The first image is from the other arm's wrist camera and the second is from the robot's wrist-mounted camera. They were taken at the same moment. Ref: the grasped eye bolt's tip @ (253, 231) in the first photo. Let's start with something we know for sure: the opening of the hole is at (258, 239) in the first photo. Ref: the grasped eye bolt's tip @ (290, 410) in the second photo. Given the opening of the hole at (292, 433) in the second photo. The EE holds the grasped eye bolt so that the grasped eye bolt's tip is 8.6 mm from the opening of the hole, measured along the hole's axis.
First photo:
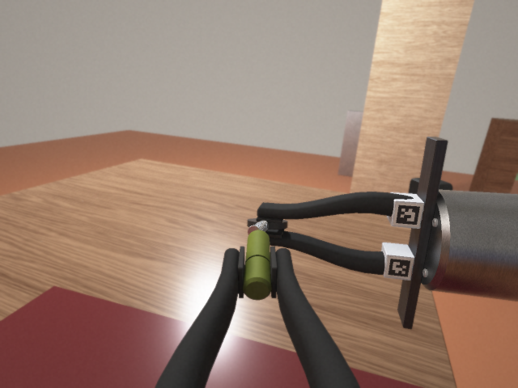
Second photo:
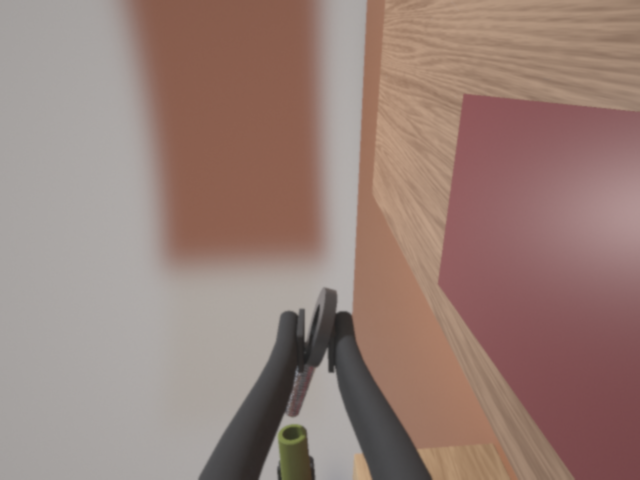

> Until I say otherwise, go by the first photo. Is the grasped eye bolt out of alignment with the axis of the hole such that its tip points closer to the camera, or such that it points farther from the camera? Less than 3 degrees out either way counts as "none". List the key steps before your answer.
Tip at (253, 231)
30 mm back along its center line: (263, 225)
If it were straight, that would be at (254, 210)
The difference has a component of 13.3 px farther from the camera
At about 1.29 px/mm, that's 13.3 / 1.29 = 10.3 mm
Its rear end leans asin(10.3 / 30) = 20° that way, so its tip points closer to the camera
Answer: Closer
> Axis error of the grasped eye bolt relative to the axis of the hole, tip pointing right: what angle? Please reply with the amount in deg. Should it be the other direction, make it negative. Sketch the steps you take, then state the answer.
Tip at (253, 231)
30 mm back along its center line: (263, 225)
If it were straight, that would be at (254, 210)
The difference has a component of 9.3 px right
At about 1.44 px/mm, that's 9.3 / 1.44 = 6.5 mm
Its rear end leans asin(6.5 / 30) = 13° that way, so its tip points left
Answer: -13
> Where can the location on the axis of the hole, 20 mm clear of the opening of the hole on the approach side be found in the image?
(259, 223)
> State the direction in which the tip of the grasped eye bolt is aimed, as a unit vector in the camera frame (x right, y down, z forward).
[-0.22, 0.02, -0.98]
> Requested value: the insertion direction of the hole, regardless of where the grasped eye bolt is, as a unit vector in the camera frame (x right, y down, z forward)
[-0.02, 0.38, -0.93]
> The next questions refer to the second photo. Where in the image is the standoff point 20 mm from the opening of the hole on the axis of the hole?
(288, 389)
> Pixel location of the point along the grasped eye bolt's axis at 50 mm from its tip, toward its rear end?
(324, 313)
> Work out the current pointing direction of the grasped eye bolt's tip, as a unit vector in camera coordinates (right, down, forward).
[-0.28, 0.89, 0.35]
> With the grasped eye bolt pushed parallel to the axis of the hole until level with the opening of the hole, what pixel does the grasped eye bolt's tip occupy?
(292, 428)
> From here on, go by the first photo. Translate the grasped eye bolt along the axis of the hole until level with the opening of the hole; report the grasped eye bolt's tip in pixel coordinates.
(253, 239)
